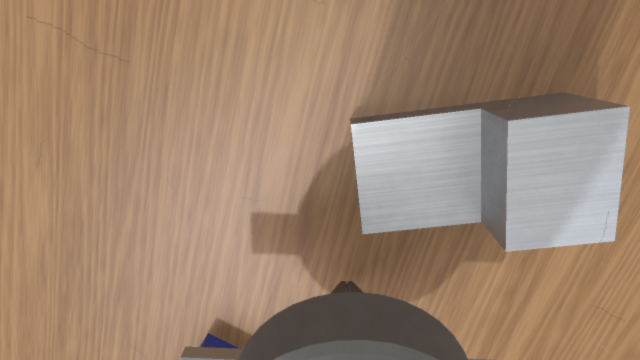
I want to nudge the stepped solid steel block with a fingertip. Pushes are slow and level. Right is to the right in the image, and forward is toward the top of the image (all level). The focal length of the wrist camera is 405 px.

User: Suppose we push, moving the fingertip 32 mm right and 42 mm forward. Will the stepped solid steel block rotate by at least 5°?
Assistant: Yes.

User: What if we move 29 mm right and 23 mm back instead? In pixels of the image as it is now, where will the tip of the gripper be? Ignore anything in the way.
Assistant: (406, 332)
